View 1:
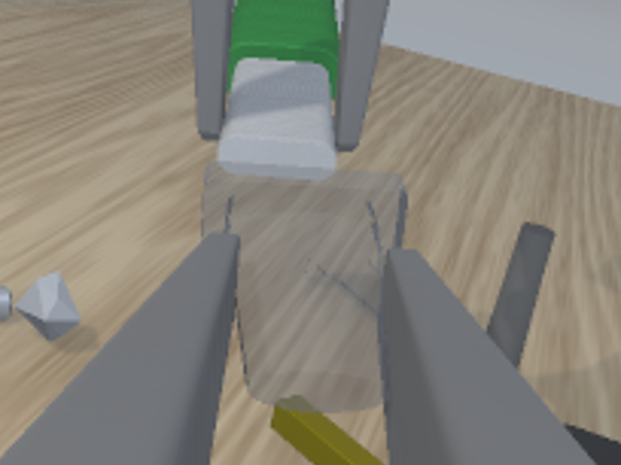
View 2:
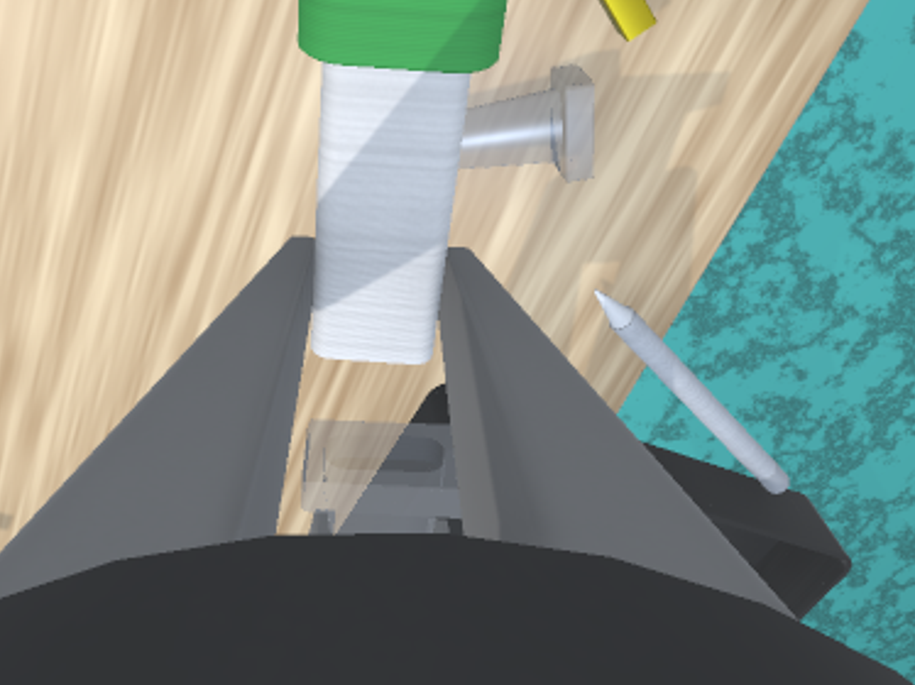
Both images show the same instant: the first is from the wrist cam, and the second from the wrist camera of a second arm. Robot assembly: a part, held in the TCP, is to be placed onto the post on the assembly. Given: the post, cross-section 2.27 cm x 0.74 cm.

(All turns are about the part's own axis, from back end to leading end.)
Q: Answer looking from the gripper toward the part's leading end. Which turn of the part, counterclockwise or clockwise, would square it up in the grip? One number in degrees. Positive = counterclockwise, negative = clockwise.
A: 0
